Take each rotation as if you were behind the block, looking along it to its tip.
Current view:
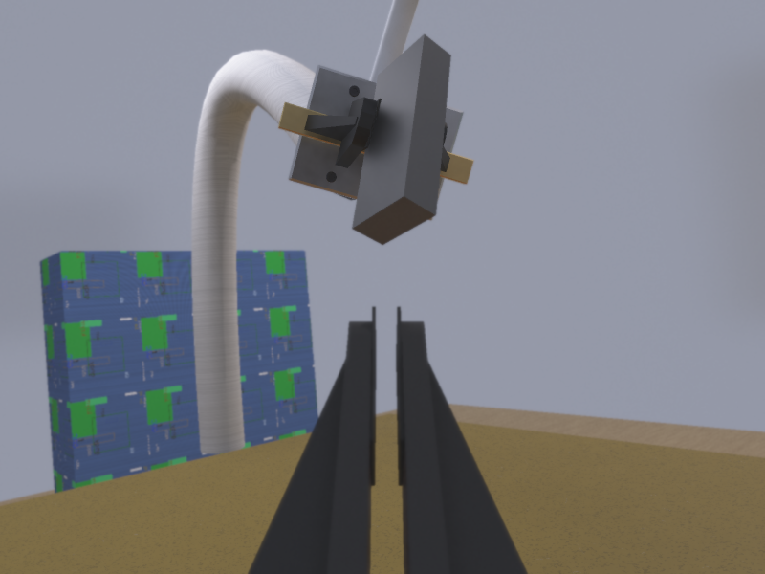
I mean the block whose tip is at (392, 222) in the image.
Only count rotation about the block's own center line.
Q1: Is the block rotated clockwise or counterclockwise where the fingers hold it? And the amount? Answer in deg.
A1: Counterclockwise, 24°
